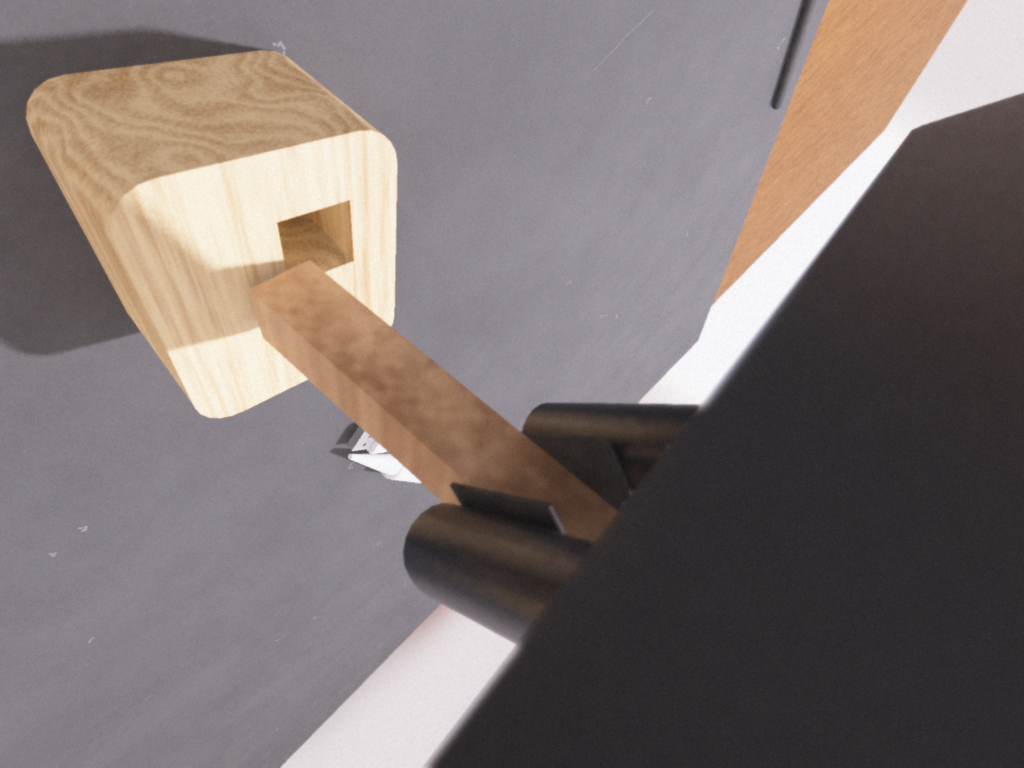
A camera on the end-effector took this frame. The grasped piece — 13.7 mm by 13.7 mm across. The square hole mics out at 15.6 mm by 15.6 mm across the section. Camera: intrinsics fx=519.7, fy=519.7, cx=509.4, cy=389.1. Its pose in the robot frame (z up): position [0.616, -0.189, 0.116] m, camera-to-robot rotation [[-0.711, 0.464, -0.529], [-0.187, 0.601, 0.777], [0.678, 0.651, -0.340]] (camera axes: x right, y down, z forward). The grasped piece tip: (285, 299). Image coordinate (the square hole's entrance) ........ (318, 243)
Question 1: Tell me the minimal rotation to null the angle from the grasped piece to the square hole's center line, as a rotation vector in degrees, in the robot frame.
[0, 7, 0]
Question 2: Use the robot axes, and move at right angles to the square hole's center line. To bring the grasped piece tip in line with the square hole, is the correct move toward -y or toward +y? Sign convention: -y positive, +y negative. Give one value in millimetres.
+8.9
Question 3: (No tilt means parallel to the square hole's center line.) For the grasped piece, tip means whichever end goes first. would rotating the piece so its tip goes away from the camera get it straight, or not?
yes
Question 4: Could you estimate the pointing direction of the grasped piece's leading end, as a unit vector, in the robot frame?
[0.11, -0.01, -0.99]
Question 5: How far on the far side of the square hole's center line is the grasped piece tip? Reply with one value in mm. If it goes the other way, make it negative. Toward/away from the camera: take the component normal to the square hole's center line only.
+3.8
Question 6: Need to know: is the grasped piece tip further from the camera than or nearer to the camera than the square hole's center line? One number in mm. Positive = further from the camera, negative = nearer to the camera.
+3.8
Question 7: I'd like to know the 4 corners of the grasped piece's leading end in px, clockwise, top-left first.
(248, 289), (309, 259), (317, 307), (262, 337)
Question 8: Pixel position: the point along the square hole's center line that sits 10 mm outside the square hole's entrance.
(347, 271)
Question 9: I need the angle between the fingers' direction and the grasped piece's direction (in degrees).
46
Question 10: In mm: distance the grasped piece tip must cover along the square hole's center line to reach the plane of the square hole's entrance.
2.0 mm
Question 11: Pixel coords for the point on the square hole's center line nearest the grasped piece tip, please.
(324, 249)
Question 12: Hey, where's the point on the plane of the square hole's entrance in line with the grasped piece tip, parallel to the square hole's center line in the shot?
(280, 293)
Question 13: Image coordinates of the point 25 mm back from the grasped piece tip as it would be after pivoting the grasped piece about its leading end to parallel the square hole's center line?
(356, 377)
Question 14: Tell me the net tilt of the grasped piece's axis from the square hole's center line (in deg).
7
